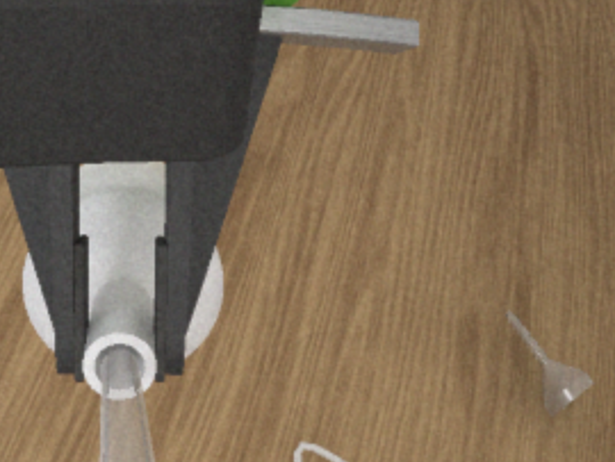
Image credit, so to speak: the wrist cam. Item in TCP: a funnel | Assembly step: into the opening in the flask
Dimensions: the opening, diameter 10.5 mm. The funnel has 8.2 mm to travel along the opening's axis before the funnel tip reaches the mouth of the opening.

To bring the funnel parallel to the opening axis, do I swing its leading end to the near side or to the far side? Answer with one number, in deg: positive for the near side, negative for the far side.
1
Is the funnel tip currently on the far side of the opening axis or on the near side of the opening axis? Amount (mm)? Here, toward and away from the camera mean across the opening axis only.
4.0 mm to the near side
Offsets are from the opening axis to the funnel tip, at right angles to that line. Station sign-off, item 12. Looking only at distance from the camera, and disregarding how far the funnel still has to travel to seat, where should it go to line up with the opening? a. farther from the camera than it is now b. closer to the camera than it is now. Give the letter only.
a
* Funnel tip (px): (120, 366)
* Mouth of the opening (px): (119, 367)
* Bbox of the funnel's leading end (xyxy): [101, 349, 138, 382]
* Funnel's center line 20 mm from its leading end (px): (123, 415)
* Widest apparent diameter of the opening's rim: 51 px
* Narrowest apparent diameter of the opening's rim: 46 px
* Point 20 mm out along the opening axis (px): (117, 413)
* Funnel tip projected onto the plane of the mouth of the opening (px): (120, 348)
